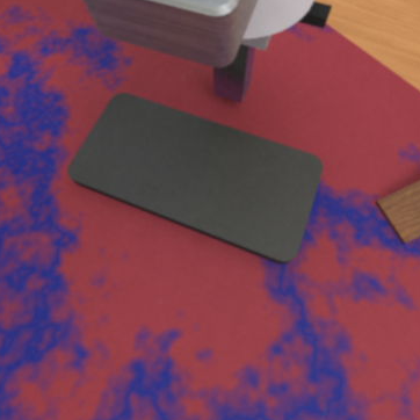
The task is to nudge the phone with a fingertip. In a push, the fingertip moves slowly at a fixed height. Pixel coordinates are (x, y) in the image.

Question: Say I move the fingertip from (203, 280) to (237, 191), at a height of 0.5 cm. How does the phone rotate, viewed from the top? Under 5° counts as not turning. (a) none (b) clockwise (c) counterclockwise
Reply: c
